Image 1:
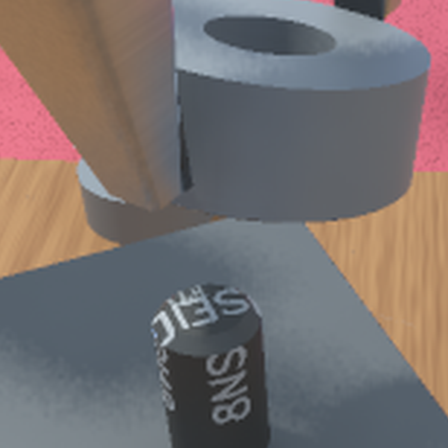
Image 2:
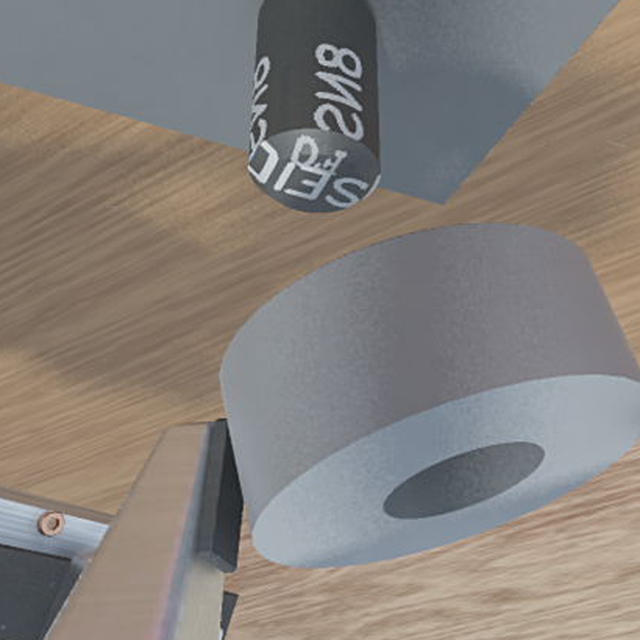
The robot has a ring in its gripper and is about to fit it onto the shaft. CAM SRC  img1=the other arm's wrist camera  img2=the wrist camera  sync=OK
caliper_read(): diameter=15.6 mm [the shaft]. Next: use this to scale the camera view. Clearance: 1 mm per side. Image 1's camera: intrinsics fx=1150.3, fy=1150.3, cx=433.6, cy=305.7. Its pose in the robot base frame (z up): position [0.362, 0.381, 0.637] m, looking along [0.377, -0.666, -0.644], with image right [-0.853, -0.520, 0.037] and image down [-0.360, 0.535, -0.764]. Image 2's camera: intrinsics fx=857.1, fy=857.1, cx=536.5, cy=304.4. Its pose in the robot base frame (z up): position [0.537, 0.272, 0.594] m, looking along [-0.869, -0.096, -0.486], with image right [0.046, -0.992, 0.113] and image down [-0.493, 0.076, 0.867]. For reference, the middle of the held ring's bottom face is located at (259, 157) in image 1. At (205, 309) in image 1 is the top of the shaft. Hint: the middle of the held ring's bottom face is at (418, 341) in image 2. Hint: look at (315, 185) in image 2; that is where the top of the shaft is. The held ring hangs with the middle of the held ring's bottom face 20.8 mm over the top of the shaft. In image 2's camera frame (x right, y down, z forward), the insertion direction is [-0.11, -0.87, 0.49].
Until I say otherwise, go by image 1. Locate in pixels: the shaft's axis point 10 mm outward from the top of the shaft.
(199, 254)
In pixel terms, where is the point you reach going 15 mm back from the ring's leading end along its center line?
(269, 51)
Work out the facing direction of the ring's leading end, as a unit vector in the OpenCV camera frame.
[-0.16, 0.87, 0.46]
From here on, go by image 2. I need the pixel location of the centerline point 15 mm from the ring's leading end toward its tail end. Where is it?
(459, 462)
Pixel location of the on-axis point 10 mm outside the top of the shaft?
(314, 254)
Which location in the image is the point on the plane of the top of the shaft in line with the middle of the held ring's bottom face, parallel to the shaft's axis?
(410, 192)
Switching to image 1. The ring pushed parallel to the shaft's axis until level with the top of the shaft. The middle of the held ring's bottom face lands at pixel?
(267, 275)
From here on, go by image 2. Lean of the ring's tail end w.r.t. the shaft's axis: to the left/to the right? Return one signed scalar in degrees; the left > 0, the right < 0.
-14
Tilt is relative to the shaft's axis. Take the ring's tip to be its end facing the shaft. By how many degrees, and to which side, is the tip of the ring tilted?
14° to the left
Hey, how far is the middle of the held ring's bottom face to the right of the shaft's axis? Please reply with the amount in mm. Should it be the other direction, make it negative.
+11
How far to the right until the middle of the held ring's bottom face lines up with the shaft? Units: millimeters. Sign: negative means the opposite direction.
-11
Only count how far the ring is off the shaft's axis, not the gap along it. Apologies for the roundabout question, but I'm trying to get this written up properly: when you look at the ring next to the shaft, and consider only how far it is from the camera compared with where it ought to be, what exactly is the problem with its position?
It's too far from the camera
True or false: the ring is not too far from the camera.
False
